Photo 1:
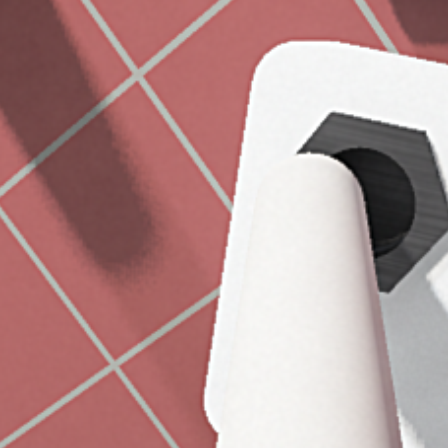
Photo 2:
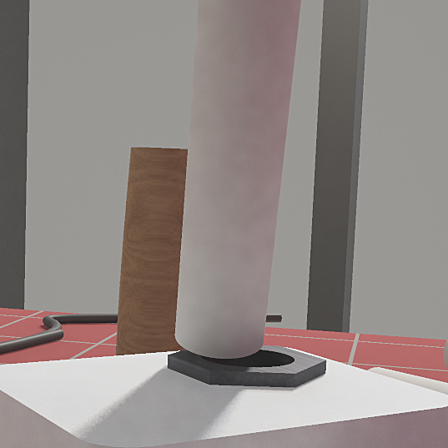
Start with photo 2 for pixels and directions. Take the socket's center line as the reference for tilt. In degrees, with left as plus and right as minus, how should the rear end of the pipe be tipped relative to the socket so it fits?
+2.7°
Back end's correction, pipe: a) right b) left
b
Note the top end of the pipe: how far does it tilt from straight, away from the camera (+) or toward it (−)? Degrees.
-16.3°
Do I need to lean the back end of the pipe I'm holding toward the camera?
No.
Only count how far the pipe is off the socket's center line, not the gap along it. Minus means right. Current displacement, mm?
7 mm
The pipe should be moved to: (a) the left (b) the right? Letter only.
b
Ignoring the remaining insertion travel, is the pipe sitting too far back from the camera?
Yes.
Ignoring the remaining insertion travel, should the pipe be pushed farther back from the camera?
No.
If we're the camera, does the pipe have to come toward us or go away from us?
toward us
